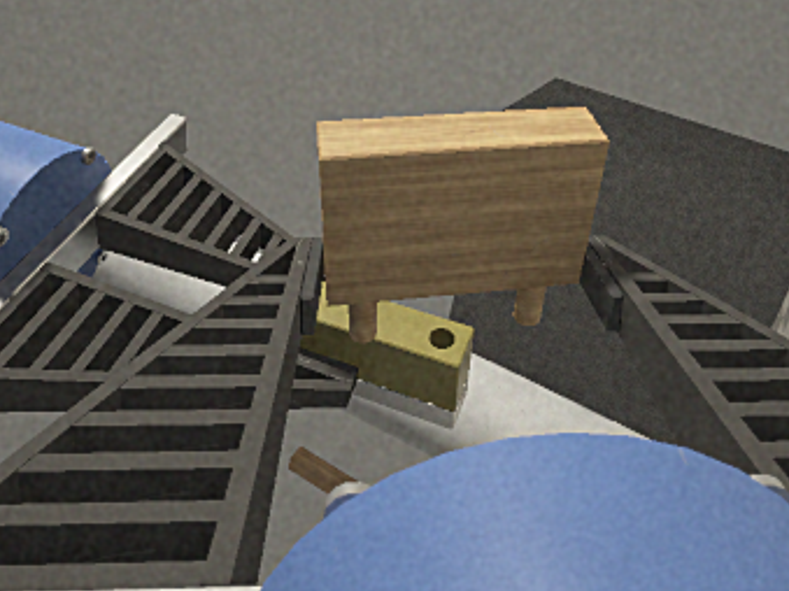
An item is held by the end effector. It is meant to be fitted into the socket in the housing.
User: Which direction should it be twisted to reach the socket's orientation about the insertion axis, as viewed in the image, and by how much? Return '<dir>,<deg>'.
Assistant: clockwise,30

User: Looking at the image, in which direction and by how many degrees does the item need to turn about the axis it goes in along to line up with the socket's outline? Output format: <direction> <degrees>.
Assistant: clockwise 30

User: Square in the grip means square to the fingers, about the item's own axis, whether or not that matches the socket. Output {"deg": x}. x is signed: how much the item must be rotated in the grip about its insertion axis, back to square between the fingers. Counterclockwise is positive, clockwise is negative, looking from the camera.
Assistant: {"deg": -6}

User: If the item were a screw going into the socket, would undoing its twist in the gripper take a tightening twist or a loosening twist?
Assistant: It would take a tightening twist of 6 degrees.

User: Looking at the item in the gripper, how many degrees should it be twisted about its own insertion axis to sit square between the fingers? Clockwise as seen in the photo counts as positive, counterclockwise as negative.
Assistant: 6°

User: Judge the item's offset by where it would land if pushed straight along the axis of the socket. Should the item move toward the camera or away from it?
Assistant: away

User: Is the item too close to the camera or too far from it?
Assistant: Too close

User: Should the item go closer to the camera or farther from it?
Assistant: Farther

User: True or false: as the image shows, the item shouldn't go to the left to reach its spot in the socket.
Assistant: False
